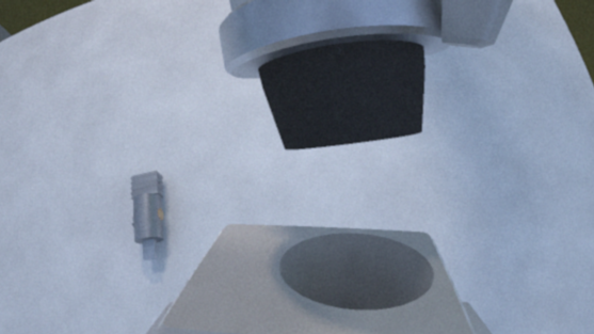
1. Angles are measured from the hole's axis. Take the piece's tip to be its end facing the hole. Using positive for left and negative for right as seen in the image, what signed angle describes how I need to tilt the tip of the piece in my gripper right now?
10°
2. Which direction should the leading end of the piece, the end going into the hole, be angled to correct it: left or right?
left
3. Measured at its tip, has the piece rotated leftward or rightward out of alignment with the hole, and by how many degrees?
Rightward, 10°
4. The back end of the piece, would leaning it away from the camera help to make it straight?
No
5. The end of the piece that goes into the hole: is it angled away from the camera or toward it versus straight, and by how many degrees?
Toward the camera, 6°
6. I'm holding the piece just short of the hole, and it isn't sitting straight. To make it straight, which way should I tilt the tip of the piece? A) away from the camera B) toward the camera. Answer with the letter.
A
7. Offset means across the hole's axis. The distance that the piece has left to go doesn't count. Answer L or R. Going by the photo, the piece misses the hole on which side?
L
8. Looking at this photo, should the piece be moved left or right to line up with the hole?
It should be moved right.
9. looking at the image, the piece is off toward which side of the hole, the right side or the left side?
the left side
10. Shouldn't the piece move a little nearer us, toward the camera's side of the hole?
Yes
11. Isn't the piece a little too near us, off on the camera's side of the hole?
No
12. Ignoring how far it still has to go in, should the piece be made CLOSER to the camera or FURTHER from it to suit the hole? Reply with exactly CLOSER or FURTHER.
CLOSER
